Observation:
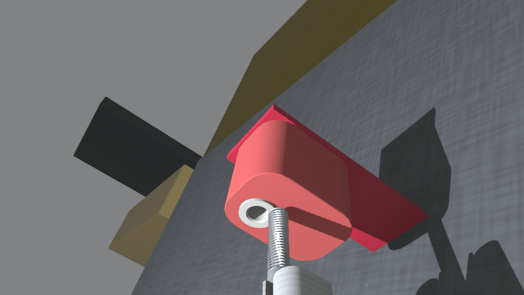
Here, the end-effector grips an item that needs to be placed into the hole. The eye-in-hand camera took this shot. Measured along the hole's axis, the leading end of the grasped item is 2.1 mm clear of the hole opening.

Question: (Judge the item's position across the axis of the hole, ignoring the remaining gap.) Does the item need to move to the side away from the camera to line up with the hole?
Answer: Yes
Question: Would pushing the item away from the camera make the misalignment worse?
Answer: No
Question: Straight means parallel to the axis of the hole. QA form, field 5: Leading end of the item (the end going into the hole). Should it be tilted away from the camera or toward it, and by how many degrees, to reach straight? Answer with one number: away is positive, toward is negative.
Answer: -2°
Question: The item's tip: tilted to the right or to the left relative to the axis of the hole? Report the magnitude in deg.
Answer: Left, 4°
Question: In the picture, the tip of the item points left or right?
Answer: left
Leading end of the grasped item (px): (278, 214)
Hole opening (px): (257, 214)
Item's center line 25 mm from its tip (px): (278, 264)
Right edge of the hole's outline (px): (268, 215)
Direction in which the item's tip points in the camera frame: [0.02, -0.57, 0.82]
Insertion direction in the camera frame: [0.10, -0.59, 0.80]
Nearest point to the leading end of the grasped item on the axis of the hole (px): (257, 218)
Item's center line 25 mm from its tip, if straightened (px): (272, 265)
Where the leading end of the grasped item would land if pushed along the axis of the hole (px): (278, 210)
